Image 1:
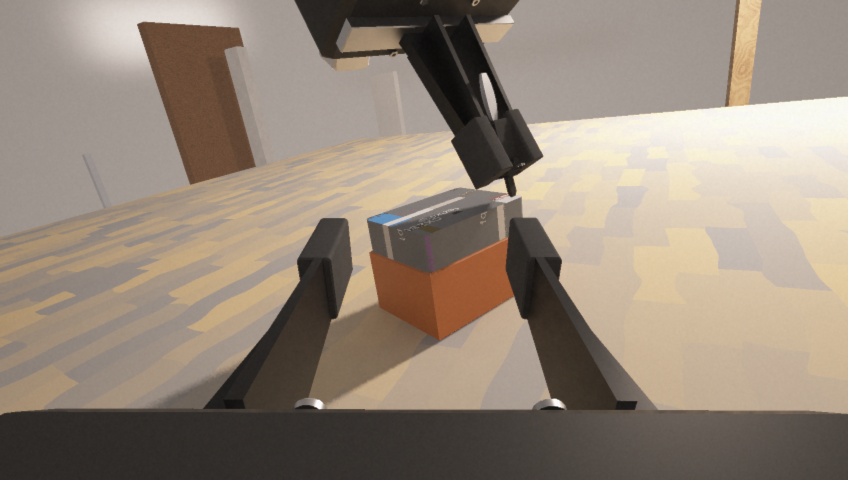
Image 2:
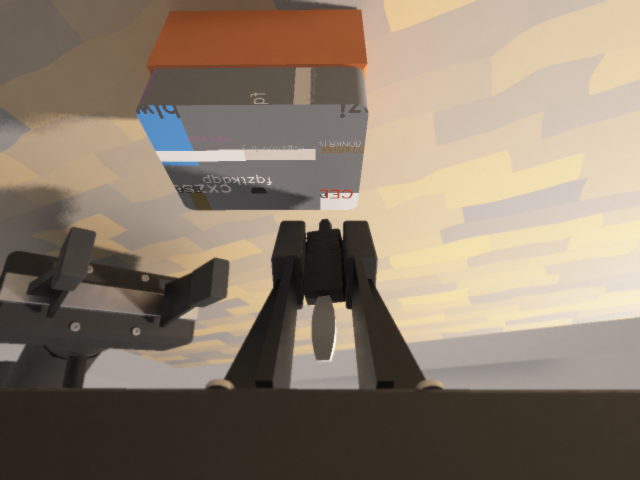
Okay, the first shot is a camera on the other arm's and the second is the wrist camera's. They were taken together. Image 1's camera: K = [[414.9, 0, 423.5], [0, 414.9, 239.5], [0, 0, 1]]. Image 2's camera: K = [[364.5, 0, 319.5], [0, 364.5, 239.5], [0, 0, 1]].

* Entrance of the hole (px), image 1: (456, 212)
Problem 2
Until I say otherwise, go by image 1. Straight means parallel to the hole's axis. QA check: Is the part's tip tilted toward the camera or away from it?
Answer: The tip is tilted 8° toward the camera.
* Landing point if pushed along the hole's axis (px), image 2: (324, 214)
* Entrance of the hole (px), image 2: (258, 190)
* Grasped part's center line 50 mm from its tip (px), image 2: (323, 325)
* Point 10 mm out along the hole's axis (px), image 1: (454, 193)
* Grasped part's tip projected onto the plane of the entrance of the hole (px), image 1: (513, 202)
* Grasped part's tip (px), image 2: (324, 220)
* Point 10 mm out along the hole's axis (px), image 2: (255, 211)
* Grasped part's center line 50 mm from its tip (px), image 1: (488, 98)
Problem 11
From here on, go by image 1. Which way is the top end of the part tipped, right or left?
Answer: It's tipped left.
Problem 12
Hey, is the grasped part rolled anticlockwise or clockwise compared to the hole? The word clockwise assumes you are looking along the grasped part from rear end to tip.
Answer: Anticlockwise
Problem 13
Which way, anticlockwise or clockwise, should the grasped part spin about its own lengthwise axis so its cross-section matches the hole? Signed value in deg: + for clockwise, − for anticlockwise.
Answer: 10
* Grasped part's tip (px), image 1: (512, 196)
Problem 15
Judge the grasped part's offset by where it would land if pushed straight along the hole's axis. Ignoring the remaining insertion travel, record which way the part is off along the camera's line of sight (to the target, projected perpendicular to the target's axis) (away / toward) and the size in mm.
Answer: Away, 7.7 mm
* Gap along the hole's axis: 3.1 mm
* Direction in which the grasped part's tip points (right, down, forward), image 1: [0.27, 0.95, 0.17]
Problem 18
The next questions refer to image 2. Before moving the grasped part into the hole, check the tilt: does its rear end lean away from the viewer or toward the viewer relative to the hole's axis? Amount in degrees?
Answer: Toward, 12°
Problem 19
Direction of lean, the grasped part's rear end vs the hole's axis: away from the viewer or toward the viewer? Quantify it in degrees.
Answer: Toward, 12°
